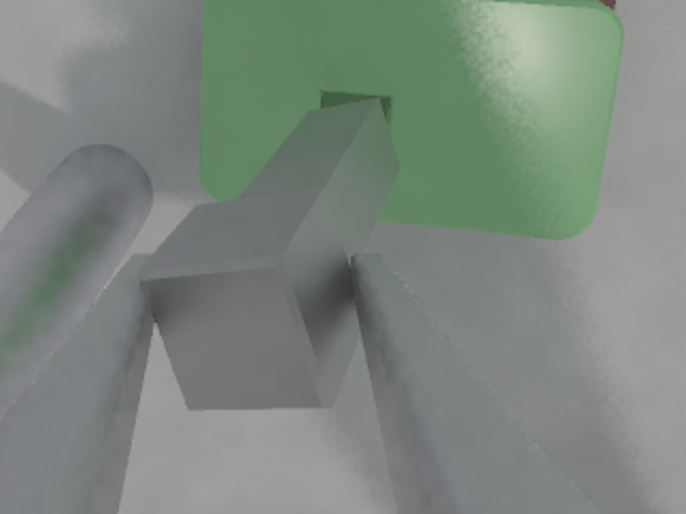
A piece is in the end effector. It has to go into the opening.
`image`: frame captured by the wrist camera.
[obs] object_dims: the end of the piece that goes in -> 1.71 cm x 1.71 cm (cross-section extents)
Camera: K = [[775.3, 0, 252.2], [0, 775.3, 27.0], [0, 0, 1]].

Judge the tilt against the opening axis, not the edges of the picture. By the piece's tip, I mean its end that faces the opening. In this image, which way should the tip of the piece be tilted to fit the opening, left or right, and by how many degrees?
Left, 13 degrees

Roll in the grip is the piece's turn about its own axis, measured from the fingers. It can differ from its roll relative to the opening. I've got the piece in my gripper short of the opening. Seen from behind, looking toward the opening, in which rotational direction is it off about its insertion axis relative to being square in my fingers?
Counter-clockwise

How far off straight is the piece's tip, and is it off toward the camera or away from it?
3°, toward the camera

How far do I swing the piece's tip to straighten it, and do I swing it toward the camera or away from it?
3°, away from the camera

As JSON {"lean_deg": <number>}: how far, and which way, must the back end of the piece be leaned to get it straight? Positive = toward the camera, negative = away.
{"lean_deg": 3}

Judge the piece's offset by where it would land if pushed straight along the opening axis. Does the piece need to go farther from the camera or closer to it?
Farther from the camera, by 7.7 mm.

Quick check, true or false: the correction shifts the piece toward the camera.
False

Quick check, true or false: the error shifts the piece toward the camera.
True

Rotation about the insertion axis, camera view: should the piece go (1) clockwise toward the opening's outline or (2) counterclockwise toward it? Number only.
1

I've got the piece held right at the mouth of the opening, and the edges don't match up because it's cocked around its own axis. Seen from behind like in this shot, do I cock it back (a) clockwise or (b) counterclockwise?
a

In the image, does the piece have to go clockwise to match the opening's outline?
Yes.
